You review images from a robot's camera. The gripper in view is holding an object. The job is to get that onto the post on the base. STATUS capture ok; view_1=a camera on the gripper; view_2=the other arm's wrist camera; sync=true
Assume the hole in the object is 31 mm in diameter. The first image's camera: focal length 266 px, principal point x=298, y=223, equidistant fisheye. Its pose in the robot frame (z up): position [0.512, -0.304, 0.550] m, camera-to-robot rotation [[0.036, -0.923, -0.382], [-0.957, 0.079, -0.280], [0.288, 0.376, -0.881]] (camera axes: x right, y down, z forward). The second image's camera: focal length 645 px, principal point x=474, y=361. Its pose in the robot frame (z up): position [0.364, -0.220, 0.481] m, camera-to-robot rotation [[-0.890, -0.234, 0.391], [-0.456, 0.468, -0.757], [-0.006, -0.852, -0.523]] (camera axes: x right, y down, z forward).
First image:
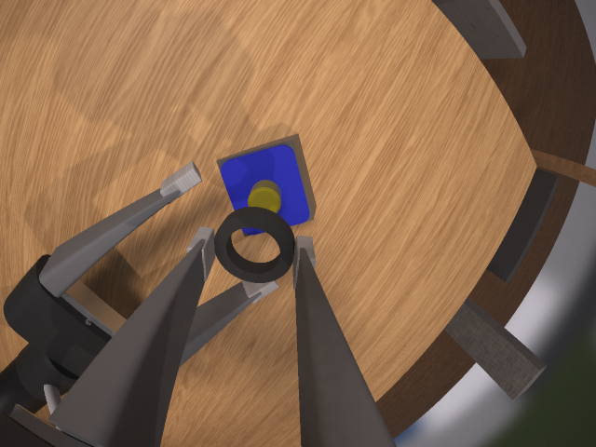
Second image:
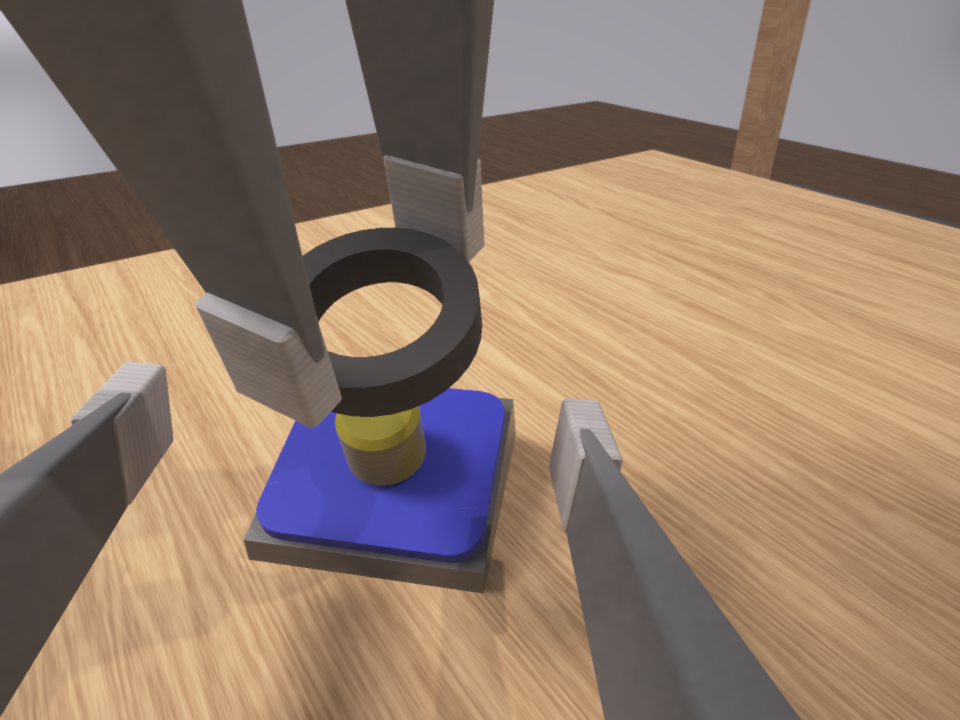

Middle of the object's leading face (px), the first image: x=256, y=241
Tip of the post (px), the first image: x=264, y=203
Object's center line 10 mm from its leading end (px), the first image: x=253, y=251
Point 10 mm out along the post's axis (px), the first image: x=262, y=209
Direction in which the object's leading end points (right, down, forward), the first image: [0.07, -0.47, 0.88]
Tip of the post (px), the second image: x=376, y=411
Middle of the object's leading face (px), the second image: x=381, y=331
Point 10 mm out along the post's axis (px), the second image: x=370, y=387
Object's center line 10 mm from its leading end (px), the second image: x=372, y=301
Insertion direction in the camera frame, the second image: [0.05, 0.69, 0.72]
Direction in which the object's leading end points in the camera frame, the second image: [0.07, 0.61, 0.79]
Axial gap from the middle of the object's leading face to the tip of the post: 3.5 cm
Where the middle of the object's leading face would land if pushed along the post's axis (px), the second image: x=402, y=427
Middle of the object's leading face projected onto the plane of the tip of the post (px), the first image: x=261, y=216

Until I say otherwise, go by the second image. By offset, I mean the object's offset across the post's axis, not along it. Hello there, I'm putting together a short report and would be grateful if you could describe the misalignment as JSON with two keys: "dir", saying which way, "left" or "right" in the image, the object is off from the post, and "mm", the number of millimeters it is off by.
{"dir": "right", "mm": 6}

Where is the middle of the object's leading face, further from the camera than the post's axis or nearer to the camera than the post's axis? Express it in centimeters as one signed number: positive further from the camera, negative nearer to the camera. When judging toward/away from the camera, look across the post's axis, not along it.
-0.8

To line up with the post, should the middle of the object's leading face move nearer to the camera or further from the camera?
Further

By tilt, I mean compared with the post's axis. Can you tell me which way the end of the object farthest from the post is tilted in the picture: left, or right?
Left

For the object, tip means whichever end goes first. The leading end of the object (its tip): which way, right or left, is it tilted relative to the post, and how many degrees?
Right, 3°

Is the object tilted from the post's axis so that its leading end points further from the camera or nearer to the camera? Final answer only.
Further

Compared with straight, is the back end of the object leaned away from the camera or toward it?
Toward the camera
